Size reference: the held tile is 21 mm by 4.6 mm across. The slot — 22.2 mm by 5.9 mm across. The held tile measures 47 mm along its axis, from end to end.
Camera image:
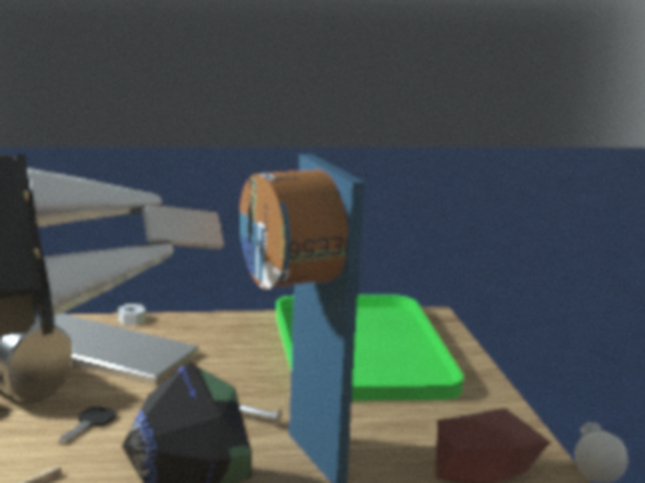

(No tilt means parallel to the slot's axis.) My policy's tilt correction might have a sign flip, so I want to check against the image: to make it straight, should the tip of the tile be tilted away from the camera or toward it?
The tip should be tilted toward the camera.
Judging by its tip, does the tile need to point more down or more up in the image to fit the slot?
up
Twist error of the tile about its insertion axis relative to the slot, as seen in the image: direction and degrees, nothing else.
counterclockwise 44°
